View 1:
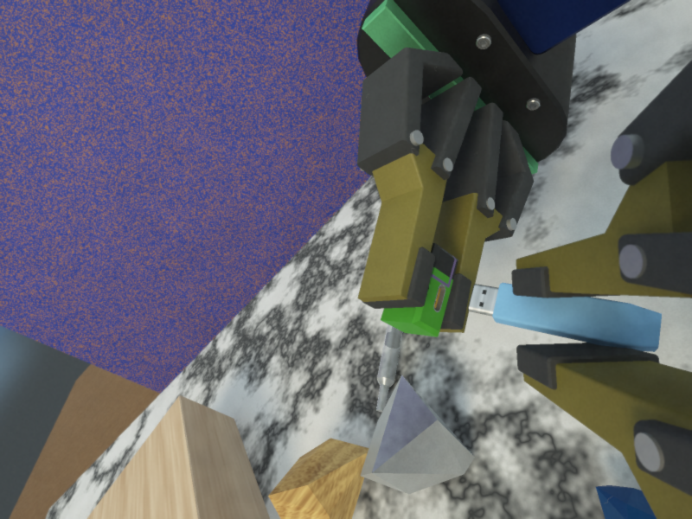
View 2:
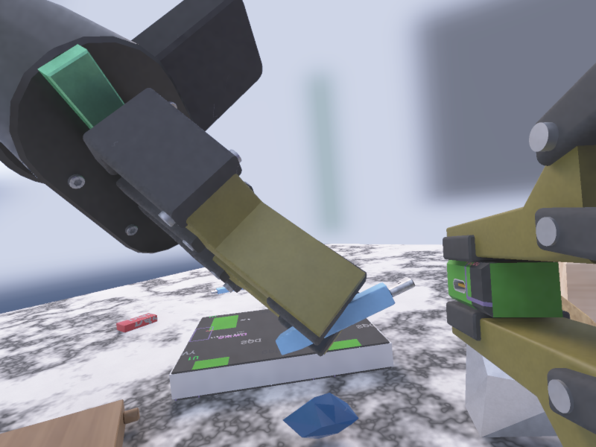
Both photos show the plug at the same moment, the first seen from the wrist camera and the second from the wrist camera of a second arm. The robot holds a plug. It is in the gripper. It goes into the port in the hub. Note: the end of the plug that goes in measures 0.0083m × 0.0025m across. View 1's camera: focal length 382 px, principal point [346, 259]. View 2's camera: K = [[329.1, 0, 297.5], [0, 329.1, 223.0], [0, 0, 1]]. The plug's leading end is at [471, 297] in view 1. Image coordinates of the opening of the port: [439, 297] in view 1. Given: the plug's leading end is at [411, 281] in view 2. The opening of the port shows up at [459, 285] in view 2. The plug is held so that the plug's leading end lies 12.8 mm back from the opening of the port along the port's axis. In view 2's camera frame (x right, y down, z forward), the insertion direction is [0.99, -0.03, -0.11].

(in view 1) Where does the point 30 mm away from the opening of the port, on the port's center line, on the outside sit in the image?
[533, 299]
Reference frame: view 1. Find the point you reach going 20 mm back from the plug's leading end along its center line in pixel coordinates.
[550, 312]
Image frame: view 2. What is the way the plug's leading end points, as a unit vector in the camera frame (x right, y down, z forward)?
[0.88, -0.46, -0.09]
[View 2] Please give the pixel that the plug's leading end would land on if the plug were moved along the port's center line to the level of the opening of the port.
[458, 280]
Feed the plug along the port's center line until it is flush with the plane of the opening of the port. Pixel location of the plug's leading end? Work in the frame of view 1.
[436, 296]
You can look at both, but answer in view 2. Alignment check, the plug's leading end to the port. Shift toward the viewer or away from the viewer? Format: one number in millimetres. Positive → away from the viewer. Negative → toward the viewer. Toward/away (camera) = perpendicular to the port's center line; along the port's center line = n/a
0.0
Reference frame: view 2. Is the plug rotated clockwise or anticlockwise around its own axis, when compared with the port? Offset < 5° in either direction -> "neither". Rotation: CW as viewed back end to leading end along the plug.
neither
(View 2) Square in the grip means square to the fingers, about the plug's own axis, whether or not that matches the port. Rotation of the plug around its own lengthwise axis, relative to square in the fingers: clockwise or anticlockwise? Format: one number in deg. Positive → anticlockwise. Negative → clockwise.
-22
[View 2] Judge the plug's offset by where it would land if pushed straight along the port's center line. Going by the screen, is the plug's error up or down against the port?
The error is up on the screen.
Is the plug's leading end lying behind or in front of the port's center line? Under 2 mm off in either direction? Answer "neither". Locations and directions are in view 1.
neither
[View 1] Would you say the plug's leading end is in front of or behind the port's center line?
In front
